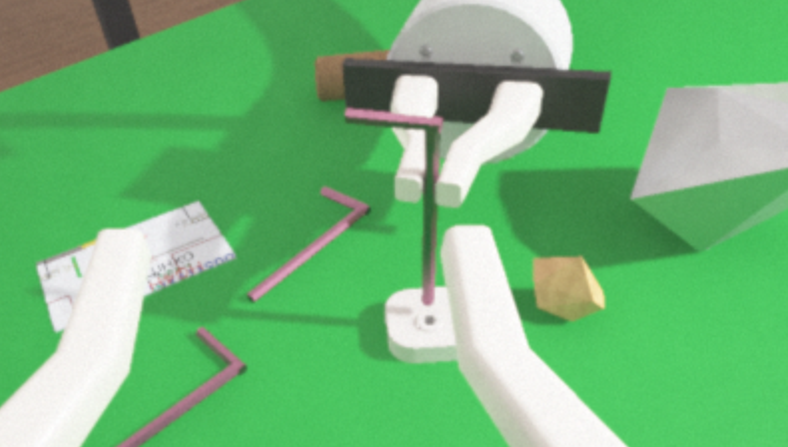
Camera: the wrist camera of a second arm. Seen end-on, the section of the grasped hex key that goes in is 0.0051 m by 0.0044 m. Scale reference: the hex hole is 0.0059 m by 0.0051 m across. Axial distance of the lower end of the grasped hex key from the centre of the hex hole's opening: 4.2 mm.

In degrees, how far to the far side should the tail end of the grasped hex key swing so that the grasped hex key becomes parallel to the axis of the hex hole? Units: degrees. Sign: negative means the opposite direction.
1
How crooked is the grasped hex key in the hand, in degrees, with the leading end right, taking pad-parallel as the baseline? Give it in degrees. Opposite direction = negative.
-1
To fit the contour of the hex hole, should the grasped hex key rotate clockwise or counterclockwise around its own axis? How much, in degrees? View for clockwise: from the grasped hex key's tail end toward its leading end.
Hard to tell from this view: somewhere between 8° clockwise and 40° counterclockwise. A closer look or another angle would help.
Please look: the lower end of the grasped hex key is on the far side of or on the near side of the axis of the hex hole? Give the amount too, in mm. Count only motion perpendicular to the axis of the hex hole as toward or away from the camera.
5.3 mm to the far side
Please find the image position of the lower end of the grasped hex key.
(427, 302)
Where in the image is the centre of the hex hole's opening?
(429, 320)
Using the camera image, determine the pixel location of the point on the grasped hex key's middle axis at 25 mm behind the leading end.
(429, 254)
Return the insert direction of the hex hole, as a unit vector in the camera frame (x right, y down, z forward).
[0.11, 0.73, 0.68]
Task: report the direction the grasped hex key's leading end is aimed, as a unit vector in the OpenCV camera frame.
[0.10, 0.71, 0.69]
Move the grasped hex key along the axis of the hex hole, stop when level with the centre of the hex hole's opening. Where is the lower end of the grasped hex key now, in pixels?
(427, 310)
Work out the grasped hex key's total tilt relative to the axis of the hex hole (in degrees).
1
